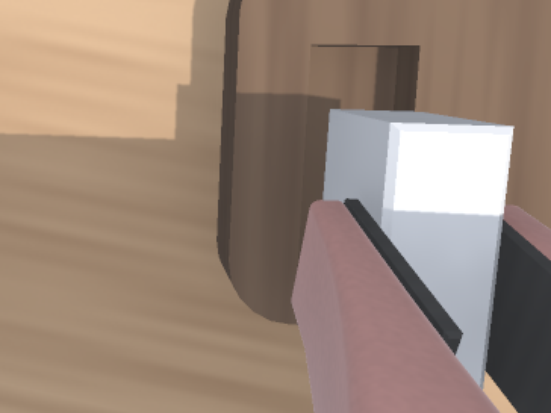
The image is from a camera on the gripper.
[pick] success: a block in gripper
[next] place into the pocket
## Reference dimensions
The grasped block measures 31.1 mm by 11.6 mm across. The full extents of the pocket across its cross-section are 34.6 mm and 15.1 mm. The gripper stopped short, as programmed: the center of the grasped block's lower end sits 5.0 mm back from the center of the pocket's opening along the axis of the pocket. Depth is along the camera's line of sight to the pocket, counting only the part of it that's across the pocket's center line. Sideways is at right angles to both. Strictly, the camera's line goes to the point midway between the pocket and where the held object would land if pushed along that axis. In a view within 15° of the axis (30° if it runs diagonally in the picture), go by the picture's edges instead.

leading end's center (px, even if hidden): [363, 222]
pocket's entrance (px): [356, 166]
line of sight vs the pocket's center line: 23°
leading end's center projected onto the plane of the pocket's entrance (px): [349, 214]
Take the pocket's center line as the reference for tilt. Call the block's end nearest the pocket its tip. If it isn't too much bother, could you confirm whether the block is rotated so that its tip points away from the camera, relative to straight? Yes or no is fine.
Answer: Yes
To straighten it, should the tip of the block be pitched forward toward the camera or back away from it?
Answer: The tip should be pitched forward toward the camera.
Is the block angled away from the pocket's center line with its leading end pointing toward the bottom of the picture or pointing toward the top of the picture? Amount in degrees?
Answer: 1° up
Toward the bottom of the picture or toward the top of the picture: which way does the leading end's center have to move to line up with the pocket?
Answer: up
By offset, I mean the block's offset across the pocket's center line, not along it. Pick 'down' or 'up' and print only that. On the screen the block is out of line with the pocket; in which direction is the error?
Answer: down
